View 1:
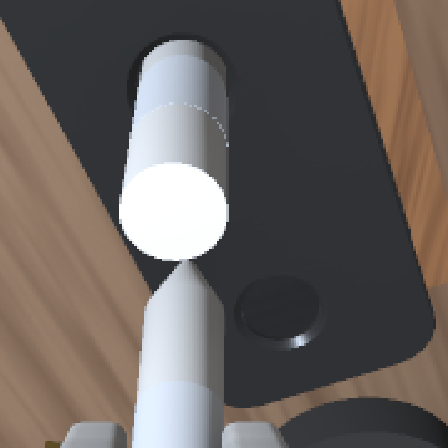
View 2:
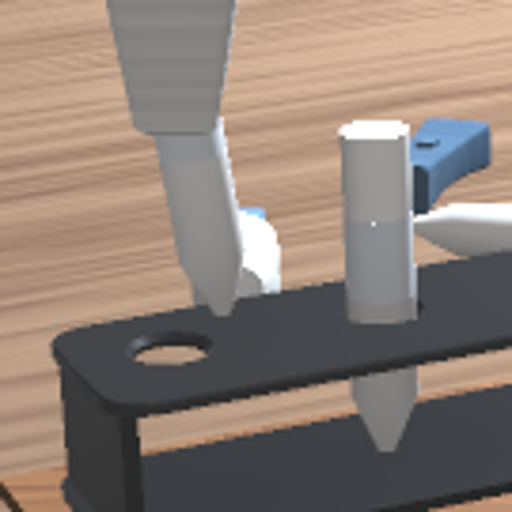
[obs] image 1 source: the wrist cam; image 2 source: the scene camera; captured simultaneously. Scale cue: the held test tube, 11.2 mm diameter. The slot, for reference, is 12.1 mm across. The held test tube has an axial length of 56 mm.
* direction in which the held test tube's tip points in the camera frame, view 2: [0.19, 0.94, 0.28]
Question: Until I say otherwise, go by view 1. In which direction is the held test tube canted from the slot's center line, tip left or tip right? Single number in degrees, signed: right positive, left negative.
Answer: +0.8
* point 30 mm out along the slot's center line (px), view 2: (158, 170)
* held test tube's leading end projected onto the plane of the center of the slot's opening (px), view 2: (223, 315)
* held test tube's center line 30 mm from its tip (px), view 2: (190, 142)
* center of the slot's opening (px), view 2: (169, 347)
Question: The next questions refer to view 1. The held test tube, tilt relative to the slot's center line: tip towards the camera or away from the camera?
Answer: towards
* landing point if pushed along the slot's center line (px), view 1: (187, 267)
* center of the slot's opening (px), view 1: (281, 312)
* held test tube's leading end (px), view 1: (187, 268)
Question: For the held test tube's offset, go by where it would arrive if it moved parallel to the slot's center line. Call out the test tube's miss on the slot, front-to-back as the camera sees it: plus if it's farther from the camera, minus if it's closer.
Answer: -8.7 mm
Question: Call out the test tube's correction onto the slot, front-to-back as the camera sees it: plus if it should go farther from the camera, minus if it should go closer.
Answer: +8.7 mm
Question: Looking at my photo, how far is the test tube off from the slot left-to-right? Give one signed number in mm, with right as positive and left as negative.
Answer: -13.9 mm
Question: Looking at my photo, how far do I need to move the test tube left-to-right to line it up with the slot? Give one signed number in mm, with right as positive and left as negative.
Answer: +13.9 mm
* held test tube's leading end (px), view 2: (223, 313)
